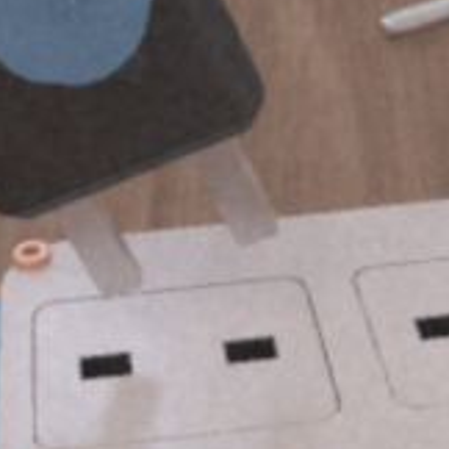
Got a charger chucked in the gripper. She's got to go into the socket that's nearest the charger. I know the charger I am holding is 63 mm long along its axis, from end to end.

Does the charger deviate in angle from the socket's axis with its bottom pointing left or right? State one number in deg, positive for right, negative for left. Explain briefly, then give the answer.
Bottom at (191, 262)
30 mm back along its center line: (99, 96)
If it were straight, that would be at (178, 82)
The difference has a component of 79.6 px left
At about 7.29 px/mm, that's 79.6 / 7.29 = 10.9 mm
Its tail end leans asin(10.9 / 30) = 21° that way, so its bottom points right
So: 21
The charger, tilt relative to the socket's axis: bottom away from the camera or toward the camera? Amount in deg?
Toward, 4°
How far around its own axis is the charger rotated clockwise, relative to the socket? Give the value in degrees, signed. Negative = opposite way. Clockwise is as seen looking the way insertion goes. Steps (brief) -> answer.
Across its bottom, its midline runs from (106, 295) to (279, 228)
Matched to the socket, that would run from (106, 300) to (278, 223)
So it's rolled about 6° clockwise
So: 6
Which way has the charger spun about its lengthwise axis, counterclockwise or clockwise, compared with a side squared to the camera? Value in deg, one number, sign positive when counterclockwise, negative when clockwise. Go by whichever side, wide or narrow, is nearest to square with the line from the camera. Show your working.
Across its bottom, its midline runs from (106, 295) to (279, 228)
Square to the camera, that would run from (108, 308) to (274, 216)
So it's rolled about 16° clockwise
So: -16
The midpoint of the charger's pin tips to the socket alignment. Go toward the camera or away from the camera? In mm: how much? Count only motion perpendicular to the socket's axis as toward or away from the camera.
Toward, 5.4 mm
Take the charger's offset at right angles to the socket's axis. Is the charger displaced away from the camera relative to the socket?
Yes
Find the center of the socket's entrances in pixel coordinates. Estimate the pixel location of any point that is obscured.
(178, 358)
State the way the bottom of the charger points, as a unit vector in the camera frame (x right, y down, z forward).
[0.40, 0.79, 0.46]
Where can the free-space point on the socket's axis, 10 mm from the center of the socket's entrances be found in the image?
(173, 305)
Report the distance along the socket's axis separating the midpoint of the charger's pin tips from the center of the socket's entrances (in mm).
13.6 mm
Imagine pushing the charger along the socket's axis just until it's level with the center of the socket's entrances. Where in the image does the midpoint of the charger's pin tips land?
(197, 334)
